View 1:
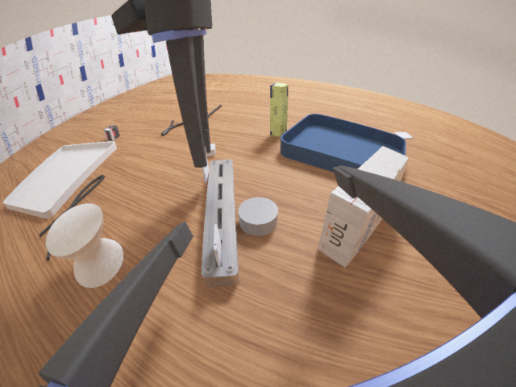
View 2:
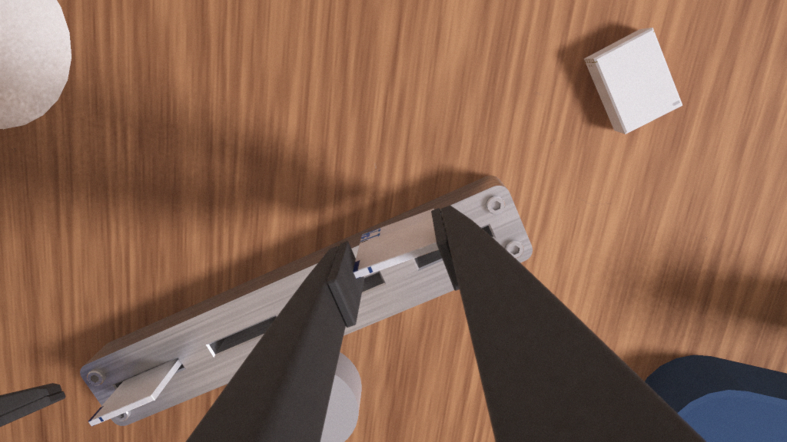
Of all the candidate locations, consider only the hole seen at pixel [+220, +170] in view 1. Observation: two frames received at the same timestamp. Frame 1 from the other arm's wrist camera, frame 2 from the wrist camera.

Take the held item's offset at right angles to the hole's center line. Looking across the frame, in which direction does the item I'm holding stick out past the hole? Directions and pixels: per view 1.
To the left.
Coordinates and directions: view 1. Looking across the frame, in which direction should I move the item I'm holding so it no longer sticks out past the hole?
To the right.
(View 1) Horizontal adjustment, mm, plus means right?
16.3 mm
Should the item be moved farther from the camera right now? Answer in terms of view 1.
Yes
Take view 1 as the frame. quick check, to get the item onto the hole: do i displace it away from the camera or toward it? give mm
away from the camera, 10.4 mm
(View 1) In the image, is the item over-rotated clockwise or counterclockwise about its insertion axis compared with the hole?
clockwise
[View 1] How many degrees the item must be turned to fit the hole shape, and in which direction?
3.9° counterclockwise
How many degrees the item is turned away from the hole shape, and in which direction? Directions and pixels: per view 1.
3.9° clockwise
